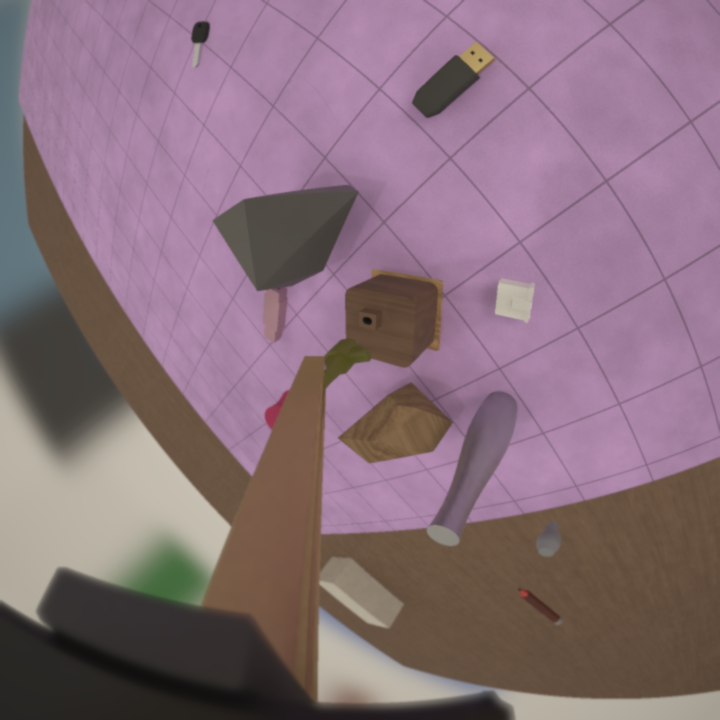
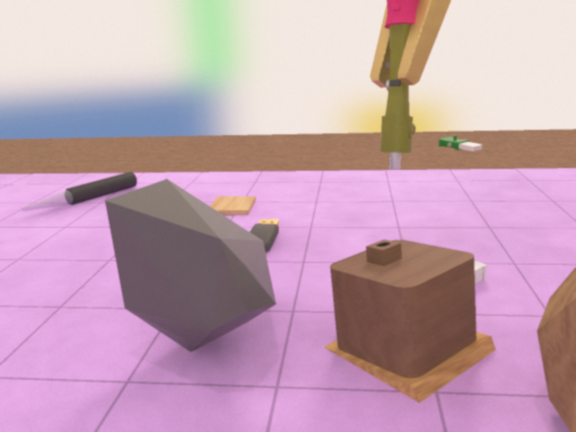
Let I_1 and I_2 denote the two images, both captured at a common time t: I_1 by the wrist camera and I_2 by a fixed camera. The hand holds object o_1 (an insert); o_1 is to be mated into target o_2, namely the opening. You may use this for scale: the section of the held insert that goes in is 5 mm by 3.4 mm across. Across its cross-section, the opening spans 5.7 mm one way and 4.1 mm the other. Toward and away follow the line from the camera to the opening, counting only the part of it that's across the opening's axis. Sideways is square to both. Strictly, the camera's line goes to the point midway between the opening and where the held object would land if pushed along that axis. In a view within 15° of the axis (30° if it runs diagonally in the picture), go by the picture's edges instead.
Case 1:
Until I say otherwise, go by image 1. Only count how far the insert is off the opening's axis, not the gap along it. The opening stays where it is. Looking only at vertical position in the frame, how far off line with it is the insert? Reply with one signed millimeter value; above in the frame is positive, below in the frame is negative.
-5.9 mm
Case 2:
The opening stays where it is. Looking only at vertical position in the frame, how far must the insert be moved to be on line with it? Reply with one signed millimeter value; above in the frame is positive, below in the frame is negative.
+5.9 mm
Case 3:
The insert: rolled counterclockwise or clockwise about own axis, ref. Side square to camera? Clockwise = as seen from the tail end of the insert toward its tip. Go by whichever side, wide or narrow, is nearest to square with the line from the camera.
Clockwise
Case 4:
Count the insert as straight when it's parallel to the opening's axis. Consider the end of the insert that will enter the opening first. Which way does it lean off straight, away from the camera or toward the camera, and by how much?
Away from the camera, 8°
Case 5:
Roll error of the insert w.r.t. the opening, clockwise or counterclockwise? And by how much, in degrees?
Hard to tell from this view: probably between 6° clockwise and 25° counterclockwise. I'd look again from closer, or from another side.
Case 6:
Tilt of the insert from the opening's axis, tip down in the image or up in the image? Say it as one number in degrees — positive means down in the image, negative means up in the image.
-6
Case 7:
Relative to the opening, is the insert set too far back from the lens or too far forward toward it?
Too far forward toward the lens, 6.9 mm.
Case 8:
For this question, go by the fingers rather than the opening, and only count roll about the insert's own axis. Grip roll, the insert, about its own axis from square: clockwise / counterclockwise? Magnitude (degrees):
Unclear from this view: probably between 9° clockwise and 22° counterclockwise. A closer look or another angle would help.
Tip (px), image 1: [354, 344]
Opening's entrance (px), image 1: [367, 320]
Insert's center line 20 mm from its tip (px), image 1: [335, 363]
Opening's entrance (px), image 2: [383, 244]
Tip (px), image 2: [394, 169]
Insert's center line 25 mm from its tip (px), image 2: [398, 101]
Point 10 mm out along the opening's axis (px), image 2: [381, 218]
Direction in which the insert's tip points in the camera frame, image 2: [-0.03, 0.99, 0.13]
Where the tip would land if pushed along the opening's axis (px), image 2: [399, 238]
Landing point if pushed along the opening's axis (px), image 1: [382, 324]
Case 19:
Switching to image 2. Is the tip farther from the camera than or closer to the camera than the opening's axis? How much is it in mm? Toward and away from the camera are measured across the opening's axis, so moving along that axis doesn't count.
6.8 mm farther
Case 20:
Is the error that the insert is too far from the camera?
Yes
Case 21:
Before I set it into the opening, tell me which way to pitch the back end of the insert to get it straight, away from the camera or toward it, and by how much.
Toward the camera by 8°
